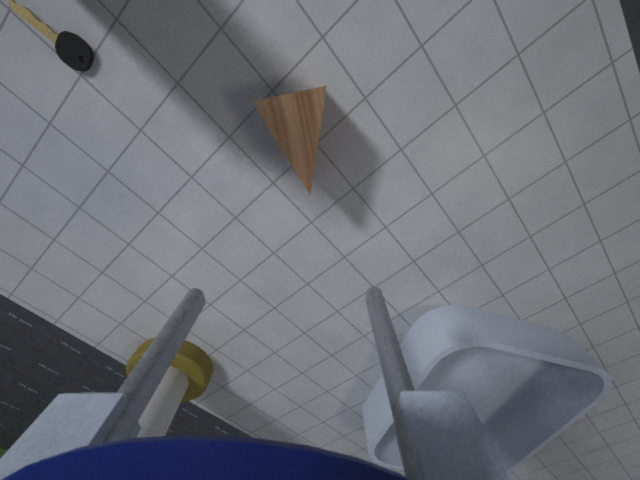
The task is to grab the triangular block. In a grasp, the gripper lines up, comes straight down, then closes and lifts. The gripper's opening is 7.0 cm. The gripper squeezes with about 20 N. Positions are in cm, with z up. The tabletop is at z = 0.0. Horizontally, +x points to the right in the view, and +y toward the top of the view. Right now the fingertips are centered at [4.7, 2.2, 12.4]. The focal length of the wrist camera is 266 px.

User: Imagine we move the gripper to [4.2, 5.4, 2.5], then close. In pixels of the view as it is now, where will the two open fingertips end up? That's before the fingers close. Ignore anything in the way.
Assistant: [241, 171] and [339, 171]

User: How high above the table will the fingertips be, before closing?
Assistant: 2.5 cm

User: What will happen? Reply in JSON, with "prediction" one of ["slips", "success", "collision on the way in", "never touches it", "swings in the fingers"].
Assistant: {"prediction": "success"}

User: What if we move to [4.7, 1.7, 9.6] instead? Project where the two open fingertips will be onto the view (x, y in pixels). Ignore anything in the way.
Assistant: [226, 270] and [356, 269]

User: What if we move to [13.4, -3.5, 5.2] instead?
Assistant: [367, 295] and [457, 294]

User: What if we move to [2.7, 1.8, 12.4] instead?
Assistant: [160, 303] and [318, 302]

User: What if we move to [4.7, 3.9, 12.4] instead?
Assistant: [196, 263] and [368, 262]
